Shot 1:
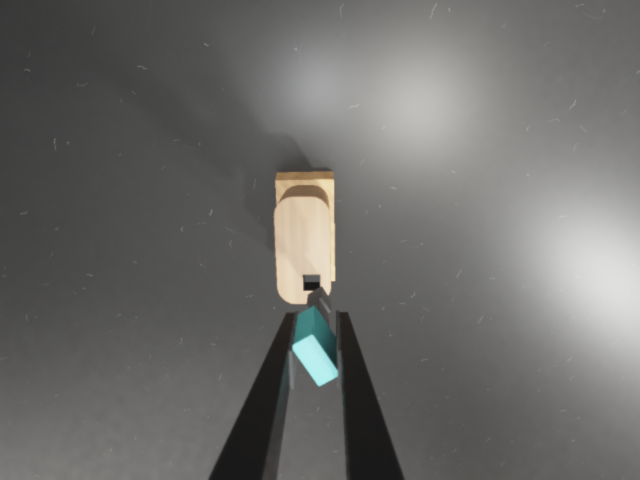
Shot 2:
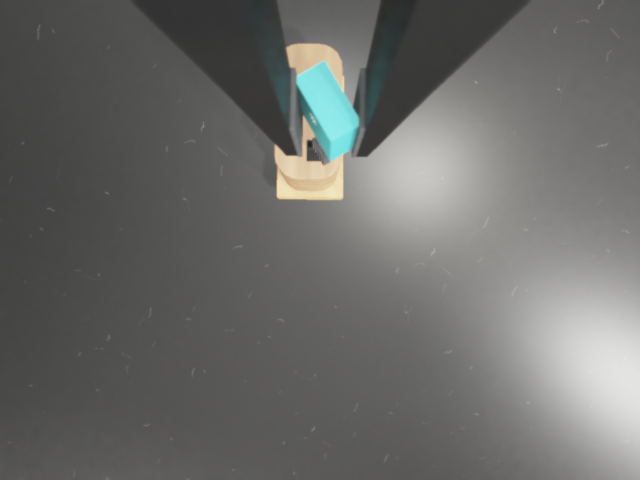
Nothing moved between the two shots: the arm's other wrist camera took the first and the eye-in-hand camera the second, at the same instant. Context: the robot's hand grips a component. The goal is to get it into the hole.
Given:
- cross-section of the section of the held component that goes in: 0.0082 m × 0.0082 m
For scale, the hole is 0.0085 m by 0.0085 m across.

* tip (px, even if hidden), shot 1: [319, 295]
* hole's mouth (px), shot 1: [311, 282]
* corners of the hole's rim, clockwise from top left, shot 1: [303, 275], [319, 274], [320, 290], [303, 290]
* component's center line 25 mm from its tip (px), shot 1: [318, 318]
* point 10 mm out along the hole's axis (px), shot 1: [311, 290]
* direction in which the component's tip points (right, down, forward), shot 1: [0.02, -0.26, 0.97]
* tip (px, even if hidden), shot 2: [327, 152]
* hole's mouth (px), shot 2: [317, 150]
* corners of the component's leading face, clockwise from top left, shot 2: [315, 149], [330, 140], [338, 155], [324, 164]
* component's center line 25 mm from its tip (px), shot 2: [327, 136]
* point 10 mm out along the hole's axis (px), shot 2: [317, 144]
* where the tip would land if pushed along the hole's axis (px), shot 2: [326, 157]
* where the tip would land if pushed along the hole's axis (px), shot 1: [319, 288]
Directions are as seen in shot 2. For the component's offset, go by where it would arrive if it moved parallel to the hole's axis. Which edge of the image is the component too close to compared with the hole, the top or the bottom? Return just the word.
bottom
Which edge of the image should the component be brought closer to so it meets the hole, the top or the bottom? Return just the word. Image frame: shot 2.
top
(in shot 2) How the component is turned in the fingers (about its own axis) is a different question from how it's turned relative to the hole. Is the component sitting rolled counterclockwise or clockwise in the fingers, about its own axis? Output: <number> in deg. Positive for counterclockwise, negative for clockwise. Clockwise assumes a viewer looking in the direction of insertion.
30.8
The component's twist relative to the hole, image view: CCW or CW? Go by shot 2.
CCW
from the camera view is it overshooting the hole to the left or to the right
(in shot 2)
to the right
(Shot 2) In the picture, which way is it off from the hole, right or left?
right
